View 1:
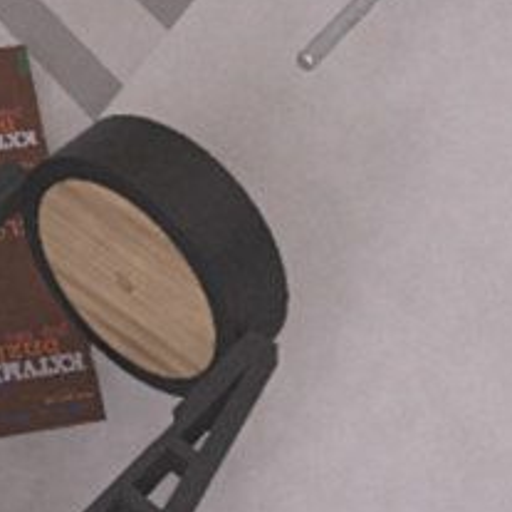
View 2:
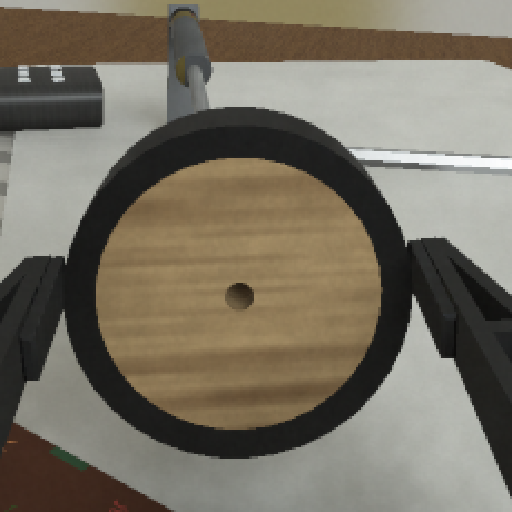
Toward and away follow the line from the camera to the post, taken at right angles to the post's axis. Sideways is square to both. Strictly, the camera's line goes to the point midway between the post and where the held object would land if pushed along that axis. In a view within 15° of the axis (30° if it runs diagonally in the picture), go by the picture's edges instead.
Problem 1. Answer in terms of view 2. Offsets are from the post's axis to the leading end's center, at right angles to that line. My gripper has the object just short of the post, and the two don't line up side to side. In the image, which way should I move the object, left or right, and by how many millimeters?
Left, 0.7 mm
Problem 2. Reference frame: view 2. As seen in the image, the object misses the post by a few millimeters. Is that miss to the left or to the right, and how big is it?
To the right, 0.7 mm
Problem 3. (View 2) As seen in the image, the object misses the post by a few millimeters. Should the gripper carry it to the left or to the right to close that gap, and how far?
To the left, 0.7 mm
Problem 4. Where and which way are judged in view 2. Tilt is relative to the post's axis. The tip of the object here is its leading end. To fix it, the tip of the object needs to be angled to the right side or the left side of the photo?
It needs to be angled to the left side.
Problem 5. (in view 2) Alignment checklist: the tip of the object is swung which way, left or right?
right
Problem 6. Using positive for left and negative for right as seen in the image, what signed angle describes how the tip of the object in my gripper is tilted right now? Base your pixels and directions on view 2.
-4°
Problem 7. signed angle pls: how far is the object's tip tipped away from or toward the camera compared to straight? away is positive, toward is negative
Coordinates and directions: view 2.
+5°
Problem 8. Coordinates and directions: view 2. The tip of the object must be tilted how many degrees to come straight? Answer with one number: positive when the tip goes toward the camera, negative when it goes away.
+5°
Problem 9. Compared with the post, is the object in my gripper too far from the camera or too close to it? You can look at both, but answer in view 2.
It's too far from the camera.
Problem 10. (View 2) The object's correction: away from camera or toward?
Toward the camera.
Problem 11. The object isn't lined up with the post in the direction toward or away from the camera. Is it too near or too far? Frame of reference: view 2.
Too far
